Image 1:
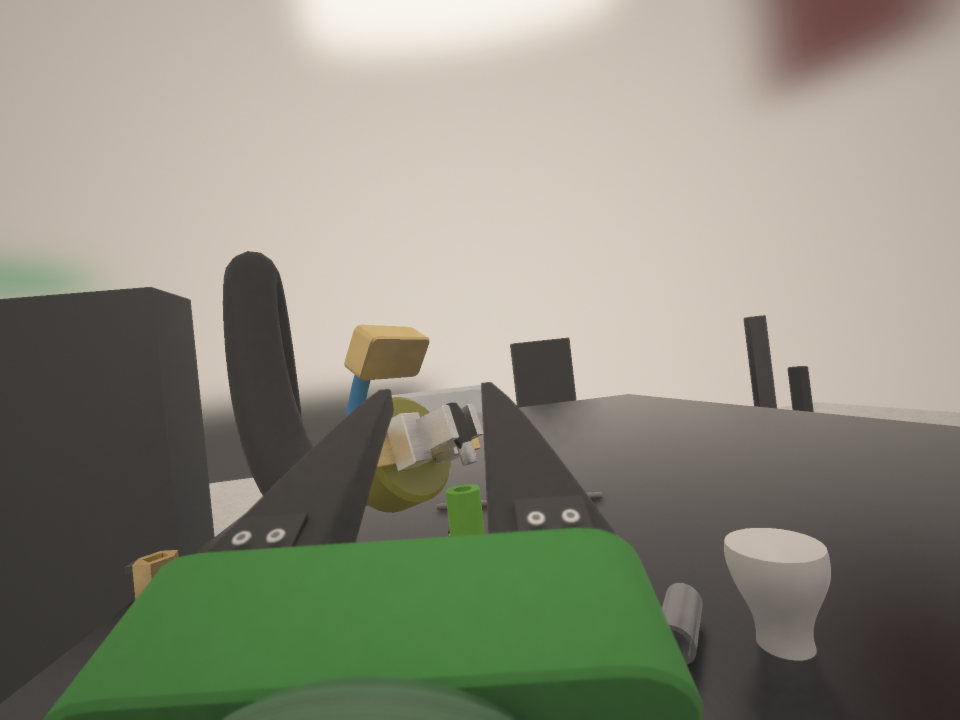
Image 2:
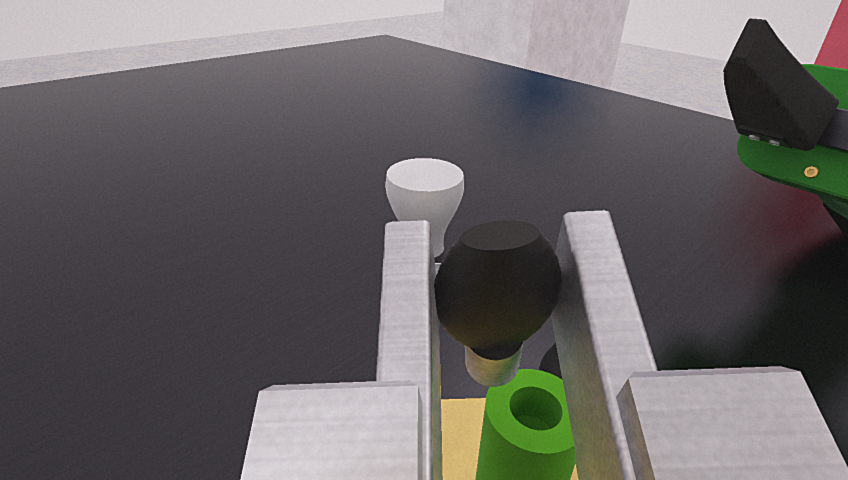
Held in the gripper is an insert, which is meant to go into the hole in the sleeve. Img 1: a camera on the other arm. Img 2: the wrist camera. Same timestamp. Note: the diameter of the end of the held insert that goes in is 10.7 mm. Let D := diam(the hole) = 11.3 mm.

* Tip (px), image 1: (470, 463)
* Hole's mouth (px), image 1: (462, 489)
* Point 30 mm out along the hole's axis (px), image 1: (457, 441)
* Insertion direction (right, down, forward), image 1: [0.11, 0.99, -0.02]
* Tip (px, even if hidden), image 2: (492, 361)
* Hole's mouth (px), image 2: (535, 407)
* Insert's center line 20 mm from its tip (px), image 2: (495, 312)
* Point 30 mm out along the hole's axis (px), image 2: (559, 299)
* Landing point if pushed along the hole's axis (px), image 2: (486, 406)
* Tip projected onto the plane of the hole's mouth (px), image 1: (472, 484)
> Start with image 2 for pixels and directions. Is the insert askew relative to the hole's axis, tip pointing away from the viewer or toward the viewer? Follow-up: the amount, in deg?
21° away
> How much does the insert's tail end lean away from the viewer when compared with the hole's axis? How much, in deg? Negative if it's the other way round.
-21
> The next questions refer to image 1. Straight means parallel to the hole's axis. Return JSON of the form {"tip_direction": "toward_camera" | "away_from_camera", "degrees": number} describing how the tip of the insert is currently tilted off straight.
{"tip_direction": "toward_camera", "degrees": 17}
